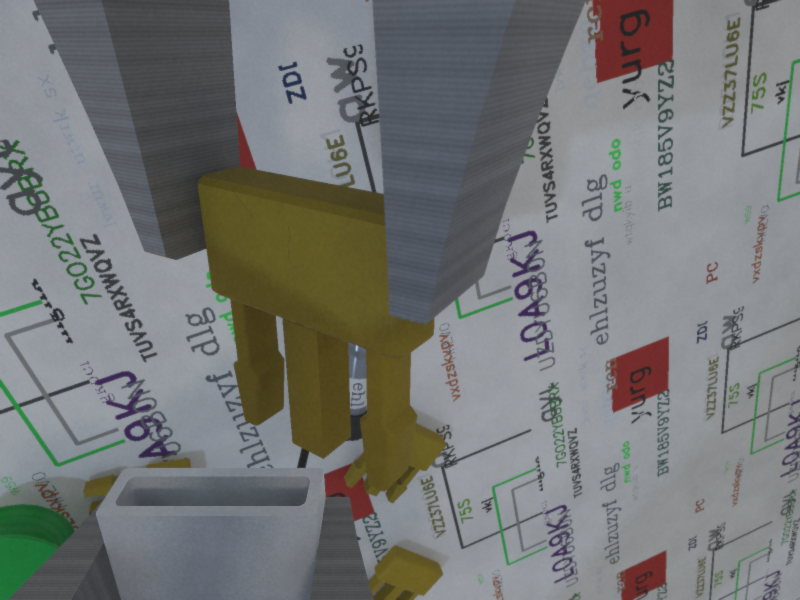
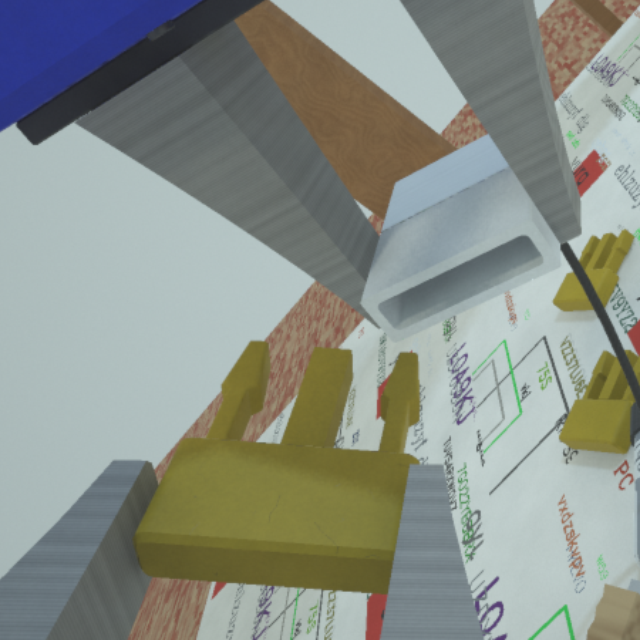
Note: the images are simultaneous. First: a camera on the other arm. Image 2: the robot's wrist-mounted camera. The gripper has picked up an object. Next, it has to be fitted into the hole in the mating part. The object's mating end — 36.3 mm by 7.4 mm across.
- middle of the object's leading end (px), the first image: [322, 442]
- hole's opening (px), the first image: [215, 490]
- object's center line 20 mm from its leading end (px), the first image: [316, 343]
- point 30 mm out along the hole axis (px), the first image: [192, 361]
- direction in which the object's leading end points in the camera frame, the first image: [-0.01, 0.91, 0.42]
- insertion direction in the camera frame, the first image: [0.00, 0.91, 0.42]
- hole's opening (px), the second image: [459, 284]
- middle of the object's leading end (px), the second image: [334, 360]
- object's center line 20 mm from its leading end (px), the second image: [310, 438]
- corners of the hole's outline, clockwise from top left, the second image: [374, 305], [526, 232], [546, 262], [396, 331]
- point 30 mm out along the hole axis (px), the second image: [446, 384]
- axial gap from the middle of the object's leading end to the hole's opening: 17 mm
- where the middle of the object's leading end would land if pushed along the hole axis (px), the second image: [351, 306]
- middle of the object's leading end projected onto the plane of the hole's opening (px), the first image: [327, 515]
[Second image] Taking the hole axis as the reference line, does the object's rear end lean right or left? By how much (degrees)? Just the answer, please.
left, 1°
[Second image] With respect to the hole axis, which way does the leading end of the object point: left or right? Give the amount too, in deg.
right, 1°
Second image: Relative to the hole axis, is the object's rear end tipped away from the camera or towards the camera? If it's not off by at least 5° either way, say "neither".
neither
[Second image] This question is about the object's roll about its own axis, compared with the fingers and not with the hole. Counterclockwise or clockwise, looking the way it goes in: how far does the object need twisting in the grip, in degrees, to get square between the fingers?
counterclockwise, 4 degrees
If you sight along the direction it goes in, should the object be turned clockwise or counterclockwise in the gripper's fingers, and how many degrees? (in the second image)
Counterclockwise, 4 degrees
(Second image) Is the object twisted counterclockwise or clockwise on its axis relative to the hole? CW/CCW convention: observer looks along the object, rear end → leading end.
clockwise
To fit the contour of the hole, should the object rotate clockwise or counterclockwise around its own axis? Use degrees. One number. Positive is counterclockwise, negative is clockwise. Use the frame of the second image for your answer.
35
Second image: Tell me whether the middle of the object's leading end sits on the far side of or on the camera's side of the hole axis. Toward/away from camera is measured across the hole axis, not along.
far side
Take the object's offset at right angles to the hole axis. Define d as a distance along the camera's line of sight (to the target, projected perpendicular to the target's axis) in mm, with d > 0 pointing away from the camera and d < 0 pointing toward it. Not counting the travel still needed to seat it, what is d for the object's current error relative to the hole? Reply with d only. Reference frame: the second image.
12
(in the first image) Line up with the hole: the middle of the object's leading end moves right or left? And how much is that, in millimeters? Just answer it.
left, 20 mm
